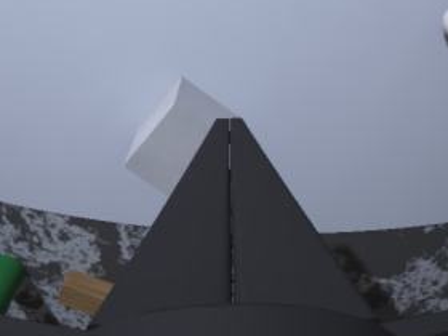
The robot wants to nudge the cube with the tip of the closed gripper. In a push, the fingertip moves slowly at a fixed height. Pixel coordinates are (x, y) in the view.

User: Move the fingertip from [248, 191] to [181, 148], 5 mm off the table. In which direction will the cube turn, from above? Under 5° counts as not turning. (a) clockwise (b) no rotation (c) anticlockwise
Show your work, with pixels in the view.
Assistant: In the view, it goes mostly left.
The center of mass is at [187, 142]. Projected to the push's height, it's at [189, 129].
The push's line passes below the center of mass.
Pushing left, below the center of mass, turns it clockwise.
Answer: a
